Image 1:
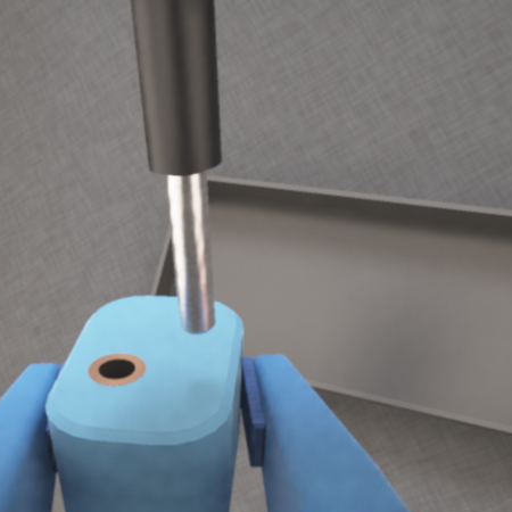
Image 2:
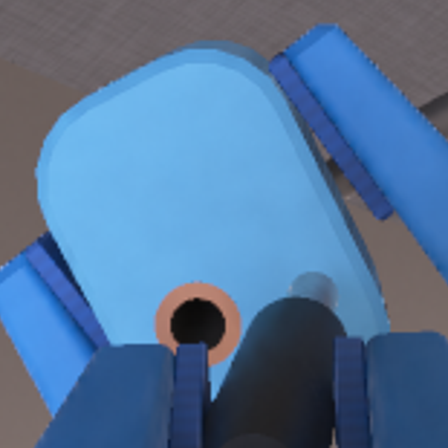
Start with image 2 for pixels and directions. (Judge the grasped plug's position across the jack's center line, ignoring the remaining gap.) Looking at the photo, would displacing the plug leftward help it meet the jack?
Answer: Yes
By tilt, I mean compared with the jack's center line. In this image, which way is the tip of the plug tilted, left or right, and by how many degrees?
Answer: Right, 4 degrees
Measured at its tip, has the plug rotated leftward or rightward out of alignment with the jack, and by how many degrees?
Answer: Rightward, 4°
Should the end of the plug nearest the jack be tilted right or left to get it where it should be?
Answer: left
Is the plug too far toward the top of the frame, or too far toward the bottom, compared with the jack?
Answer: Too far toward the top
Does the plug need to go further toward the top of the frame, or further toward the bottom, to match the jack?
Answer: Further toward the bottom
